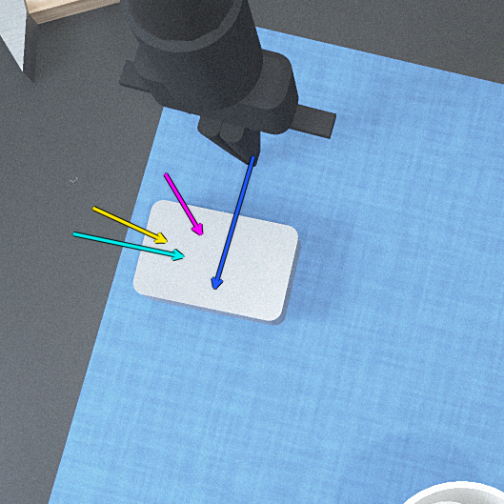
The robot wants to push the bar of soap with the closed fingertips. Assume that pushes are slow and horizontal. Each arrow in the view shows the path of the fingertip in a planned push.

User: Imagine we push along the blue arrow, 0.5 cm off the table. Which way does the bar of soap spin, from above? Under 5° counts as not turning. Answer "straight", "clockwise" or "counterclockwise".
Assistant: straight
